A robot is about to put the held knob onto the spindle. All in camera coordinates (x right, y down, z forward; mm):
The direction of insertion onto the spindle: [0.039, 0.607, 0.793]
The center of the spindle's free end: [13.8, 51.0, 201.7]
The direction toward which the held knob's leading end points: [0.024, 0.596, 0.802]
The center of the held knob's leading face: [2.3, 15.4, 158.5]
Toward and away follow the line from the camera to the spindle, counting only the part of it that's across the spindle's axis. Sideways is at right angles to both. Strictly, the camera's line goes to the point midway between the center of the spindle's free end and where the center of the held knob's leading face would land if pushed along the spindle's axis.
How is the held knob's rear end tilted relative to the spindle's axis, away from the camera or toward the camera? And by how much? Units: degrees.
Toward, 1°

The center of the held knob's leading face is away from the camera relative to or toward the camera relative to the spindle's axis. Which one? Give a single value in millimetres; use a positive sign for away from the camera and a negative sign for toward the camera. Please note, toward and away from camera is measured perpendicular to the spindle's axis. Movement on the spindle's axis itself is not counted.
1.9

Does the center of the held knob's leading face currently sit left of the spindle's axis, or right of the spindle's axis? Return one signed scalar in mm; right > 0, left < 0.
-9.3

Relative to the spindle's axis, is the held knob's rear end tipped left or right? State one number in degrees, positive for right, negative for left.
1
